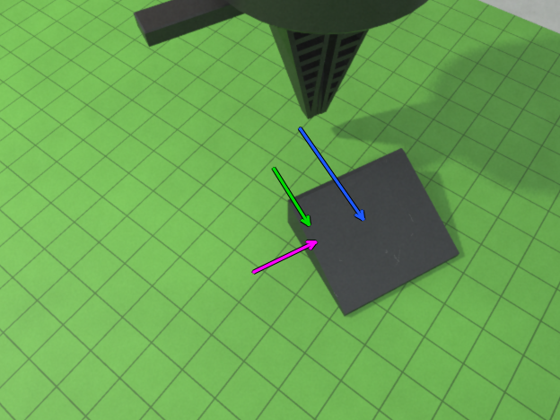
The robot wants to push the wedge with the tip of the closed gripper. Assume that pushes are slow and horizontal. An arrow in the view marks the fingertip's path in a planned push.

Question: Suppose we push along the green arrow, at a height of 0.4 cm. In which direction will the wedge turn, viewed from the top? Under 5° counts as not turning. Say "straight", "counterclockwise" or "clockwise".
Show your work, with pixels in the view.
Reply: The push goes from [273, 168] to [308, 224].
In the view, it goes mostly down.
The center of mass is at [365, 220].
The push's line passes left of the center of mass.
Pushing down, left of the center of mass, turns it counterclockwise.
Answer: counterclockwise
